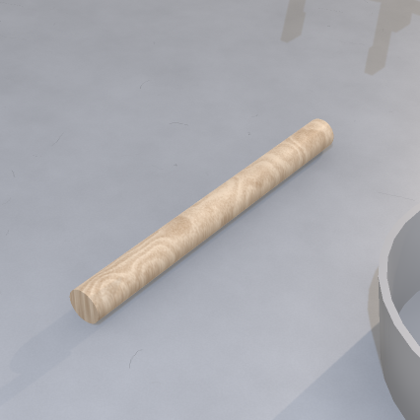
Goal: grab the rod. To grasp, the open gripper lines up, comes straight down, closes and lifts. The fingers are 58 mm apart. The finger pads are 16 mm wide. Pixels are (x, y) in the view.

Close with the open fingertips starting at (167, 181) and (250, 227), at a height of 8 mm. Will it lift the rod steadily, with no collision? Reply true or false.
true
